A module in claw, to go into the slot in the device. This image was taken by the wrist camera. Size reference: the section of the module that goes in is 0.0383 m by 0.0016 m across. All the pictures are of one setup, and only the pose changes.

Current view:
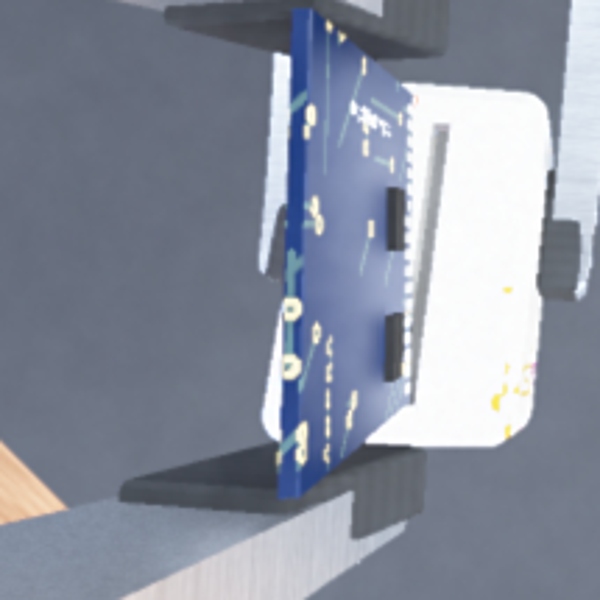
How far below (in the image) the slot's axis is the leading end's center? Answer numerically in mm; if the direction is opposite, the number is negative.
0
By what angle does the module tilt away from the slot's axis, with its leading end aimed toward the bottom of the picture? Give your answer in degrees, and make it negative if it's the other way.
-8
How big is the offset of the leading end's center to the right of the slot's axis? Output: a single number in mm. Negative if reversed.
0

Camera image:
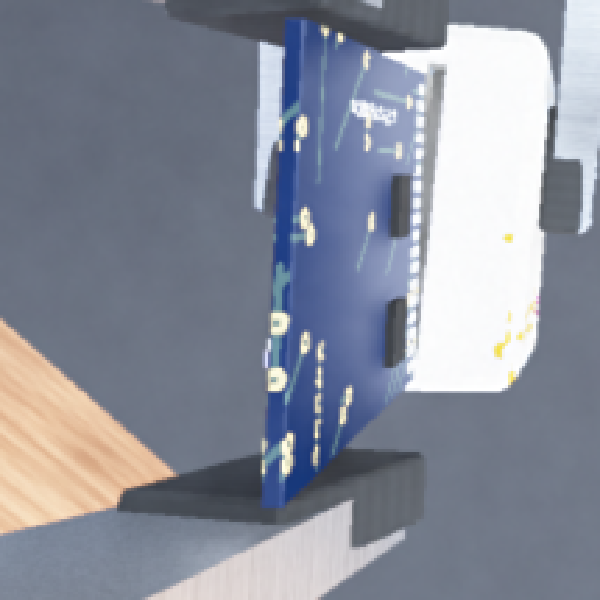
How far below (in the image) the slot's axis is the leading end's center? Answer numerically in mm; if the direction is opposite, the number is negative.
3
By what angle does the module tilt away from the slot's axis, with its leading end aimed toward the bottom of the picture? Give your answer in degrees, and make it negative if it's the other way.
-5
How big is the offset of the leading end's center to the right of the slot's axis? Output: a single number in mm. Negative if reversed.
1

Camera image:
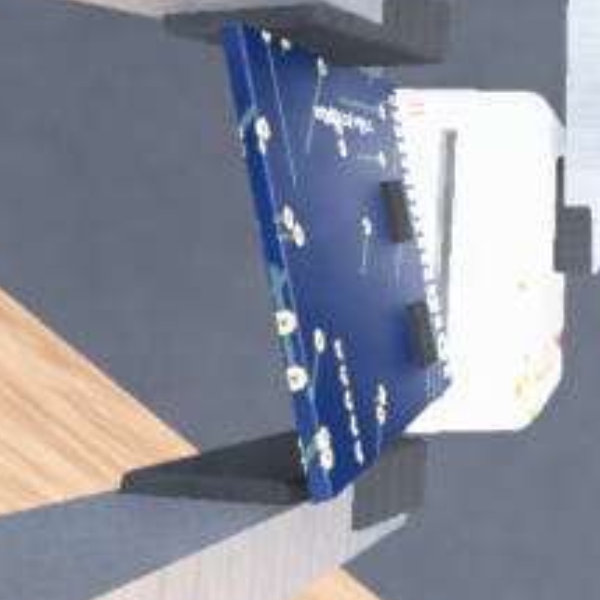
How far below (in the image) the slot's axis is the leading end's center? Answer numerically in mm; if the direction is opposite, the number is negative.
-4
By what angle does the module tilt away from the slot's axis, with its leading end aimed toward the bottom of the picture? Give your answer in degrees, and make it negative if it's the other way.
-3
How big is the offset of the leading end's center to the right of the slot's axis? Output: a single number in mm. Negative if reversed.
1

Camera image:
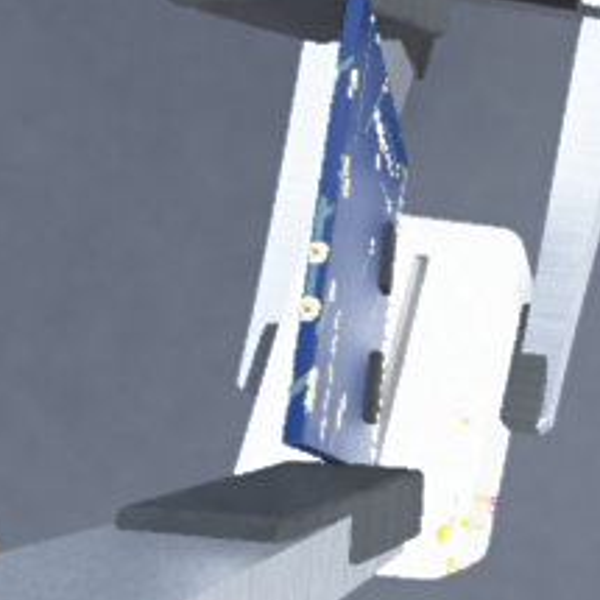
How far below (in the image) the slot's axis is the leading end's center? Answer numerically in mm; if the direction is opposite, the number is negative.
-6
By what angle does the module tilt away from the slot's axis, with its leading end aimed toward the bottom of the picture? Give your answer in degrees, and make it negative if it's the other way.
0
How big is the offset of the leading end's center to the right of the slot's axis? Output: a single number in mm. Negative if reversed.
4
